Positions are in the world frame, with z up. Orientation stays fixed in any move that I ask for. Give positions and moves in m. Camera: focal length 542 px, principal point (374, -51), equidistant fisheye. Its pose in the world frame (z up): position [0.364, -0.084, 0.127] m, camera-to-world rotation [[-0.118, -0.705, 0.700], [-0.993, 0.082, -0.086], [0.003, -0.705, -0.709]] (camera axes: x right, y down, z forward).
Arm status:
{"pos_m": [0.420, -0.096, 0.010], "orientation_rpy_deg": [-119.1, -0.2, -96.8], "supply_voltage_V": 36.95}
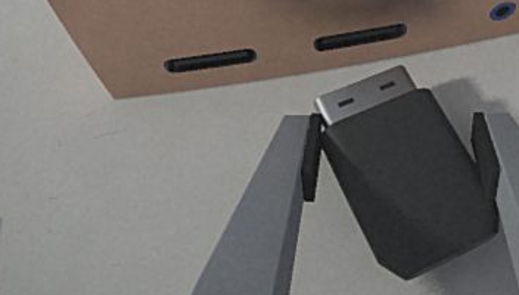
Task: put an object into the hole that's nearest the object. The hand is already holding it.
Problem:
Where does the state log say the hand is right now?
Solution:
[0.420, -0.096, 0.010]
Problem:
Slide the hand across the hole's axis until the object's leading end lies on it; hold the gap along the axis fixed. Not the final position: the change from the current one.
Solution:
[0.000, -0.003, 0.001]
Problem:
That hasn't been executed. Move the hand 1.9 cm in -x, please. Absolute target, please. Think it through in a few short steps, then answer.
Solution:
Now at [0.420, -0.096, 0.010]
Move by [-0.019, 0.000, 0.000]
x: 0.420 - 0.019 = 0.401
y: -0.096 + 0.000 = -0.096
z: 0.010 + 0.000 = 0.010
So: [0.401, -0.096, 0.010]
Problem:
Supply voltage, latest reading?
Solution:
36.95 V
